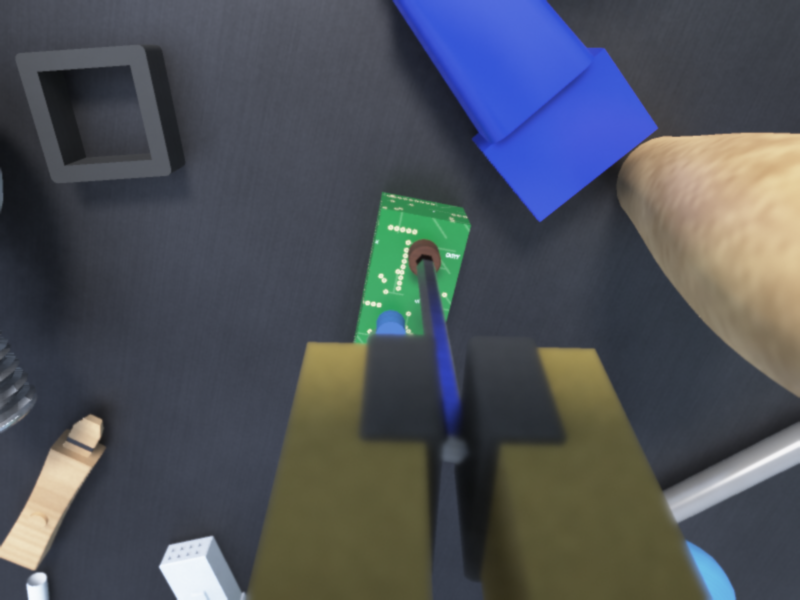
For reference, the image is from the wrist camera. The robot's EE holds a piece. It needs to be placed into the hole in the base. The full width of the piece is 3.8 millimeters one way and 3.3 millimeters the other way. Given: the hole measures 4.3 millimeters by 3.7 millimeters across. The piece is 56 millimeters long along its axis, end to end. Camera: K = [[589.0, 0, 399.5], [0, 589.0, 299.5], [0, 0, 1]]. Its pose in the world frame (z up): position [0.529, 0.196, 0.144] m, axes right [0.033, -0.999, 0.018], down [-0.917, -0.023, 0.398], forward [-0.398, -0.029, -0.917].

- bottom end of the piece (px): x=425, y=267
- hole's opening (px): x=424, y=262
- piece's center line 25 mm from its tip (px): x=434, y=323
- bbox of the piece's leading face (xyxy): [416, 259, 435, 276]
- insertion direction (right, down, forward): [-0.02, -0.40, 0.92]
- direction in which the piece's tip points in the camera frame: [-0.01, -0.40, 0.92]
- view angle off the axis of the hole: 20 degrees
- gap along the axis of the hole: 14.8 mm
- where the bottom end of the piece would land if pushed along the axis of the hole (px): x=422, y=244
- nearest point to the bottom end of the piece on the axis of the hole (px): x=429, y=288
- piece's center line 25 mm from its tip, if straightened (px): x=435, y=323
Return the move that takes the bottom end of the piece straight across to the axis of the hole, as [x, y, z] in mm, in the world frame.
[-4.2, -0.8, 0.0]
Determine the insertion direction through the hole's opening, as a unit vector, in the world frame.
[0.00, 0.00, -1.00]
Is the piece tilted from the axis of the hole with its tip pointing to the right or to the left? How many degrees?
0 degrees
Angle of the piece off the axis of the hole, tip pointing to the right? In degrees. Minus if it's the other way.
0
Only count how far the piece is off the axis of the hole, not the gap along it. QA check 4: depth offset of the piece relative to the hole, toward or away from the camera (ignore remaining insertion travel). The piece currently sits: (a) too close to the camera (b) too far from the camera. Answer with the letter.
a
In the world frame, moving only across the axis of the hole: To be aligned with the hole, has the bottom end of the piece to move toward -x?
yes
